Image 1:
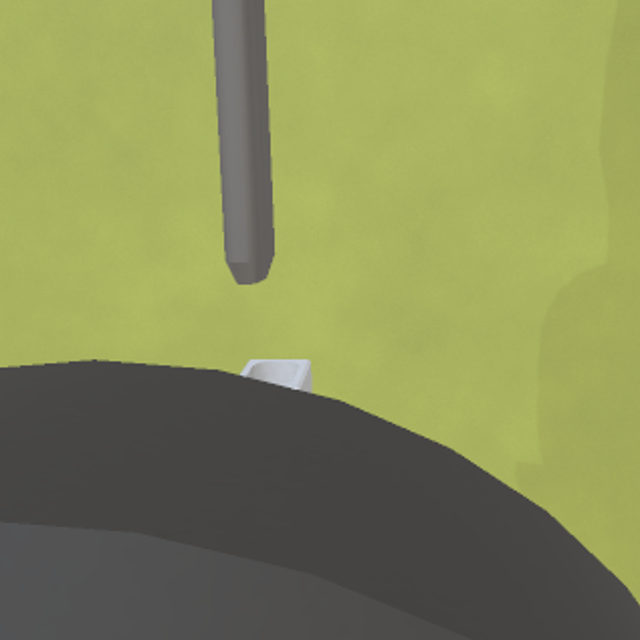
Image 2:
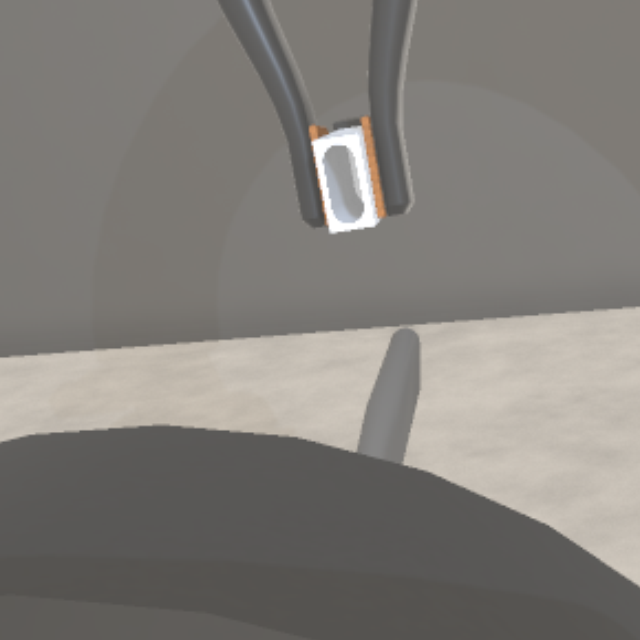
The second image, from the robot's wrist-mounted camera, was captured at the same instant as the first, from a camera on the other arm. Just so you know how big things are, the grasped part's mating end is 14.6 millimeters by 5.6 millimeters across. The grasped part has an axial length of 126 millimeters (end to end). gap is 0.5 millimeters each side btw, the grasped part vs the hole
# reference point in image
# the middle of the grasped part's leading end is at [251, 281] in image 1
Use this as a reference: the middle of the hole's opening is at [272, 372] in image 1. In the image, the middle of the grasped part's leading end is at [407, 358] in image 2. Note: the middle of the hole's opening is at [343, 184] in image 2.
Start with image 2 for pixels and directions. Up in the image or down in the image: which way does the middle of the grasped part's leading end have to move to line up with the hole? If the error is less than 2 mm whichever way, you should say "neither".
Up
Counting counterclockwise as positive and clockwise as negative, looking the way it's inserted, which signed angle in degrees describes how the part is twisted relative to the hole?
-9.3°
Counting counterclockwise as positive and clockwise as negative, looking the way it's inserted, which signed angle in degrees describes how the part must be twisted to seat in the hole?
9.3°
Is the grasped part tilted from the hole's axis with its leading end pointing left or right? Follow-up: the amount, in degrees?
Left, 1.0°
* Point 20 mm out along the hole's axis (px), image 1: [268, 227]
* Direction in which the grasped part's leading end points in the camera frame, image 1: [0.02, 0.98, 0.21]
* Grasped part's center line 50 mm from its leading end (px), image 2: [384, 438]
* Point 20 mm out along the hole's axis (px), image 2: [327, 196]
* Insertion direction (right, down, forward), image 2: [0.05, -0.32, 0.95]
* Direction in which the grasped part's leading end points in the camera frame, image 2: [0.03, -0.32, 0.95]
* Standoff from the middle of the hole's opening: 7.8 mm
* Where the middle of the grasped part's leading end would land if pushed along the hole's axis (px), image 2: [410, 349]
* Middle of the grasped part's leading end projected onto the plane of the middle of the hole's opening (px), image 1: [253, 326]
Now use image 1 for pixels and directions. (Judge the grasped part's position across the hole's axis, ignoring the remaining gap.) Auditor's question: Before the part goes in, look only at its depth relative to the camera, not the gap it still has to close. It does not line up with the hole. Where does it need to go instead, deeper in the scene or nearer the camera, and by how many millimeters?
Nearer the camera, 35.7 mm
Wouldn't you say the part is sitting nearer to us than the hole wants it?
No
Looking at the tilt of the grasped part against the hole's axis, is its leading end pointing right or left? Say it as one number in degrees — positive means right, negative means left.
0.9
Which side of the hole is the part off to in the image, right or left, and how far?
Left, 2.7 mm
